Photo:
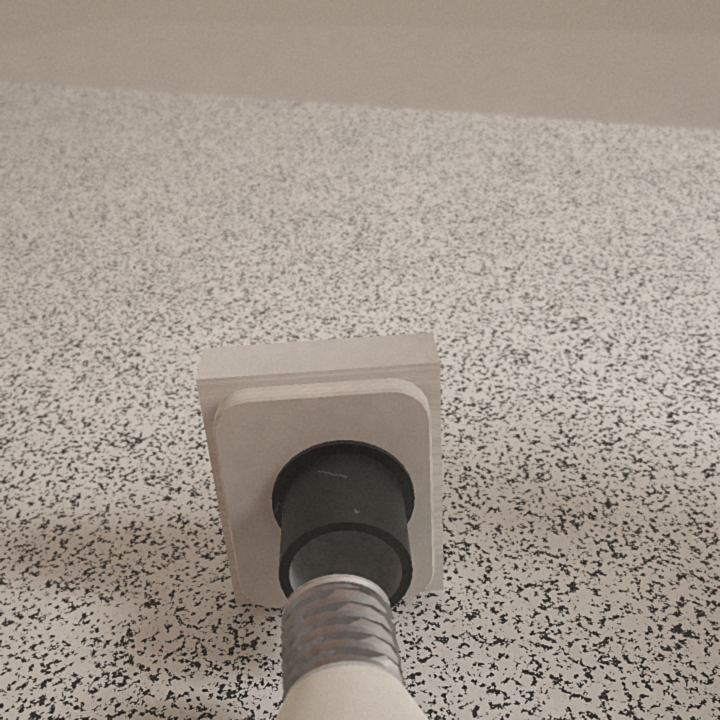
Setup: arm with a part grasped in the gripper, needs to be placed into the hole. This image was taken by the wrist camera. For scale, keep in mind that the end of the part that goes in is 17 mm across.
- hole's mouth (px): (345, 574)
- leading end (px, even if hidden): (336, 612)
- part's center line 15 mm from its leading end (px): (344, 695)
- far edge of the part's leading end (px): (337, 647)

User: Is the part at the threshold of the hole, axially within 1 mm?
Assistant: no
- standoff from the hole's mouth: 8.1 mm
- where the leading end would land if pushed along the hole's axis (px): (335, 574)
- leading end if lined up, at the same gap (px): (347, 612)

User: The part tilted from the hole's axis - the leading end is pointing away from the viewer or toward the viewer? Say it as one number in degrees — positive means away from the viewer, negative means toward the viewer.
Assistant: -1

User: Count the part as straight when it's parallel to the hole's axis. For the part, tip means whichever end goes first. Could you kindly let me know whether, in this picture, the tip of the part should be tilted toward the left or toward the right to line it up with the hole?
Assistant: The tip should be tilted toward the right.

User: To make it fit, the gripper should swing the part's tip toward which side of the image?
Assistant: Right
